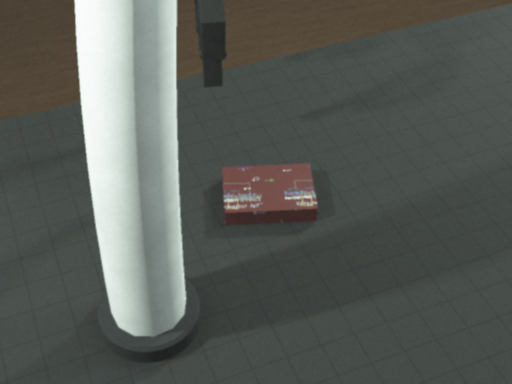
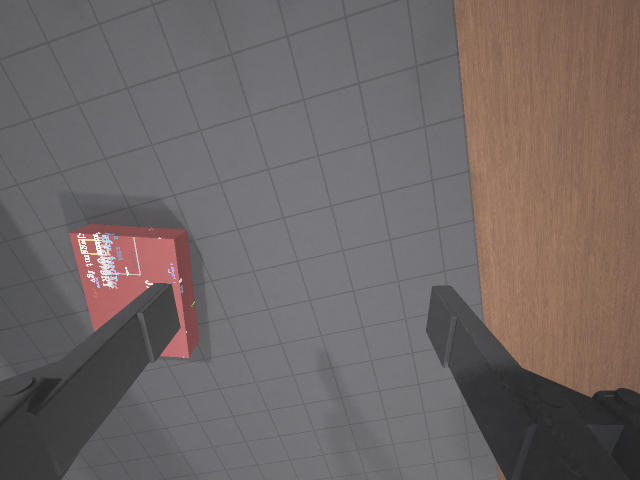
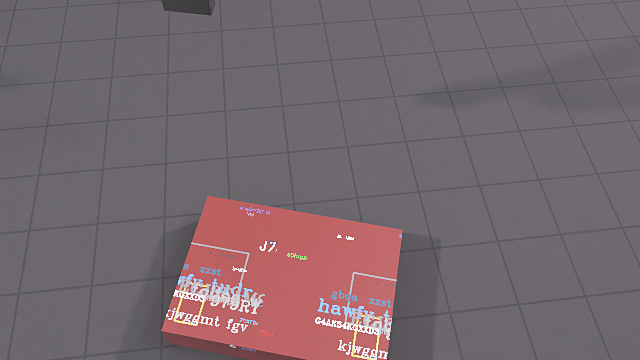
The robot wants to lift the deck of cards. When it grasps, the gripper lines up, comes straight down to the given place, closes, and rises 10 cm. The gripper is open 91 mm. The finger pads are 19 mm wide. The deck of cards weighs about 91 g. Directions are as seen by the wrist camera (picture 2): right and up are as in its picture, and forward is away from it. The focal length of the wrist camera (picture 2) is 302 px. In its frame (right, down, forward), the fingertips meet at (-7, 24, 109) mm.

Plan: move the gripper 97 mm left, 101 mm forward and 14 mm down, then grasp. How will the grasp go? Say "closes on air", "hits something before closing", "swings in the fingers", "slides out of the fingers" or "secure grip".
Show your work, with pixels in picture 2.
Open fingertips: (107, 294) and (235, 295)
Their height above the table: 12 mm
Way in: a finger hits the deck of cards at (102, 310).
Answer: hits something before closing
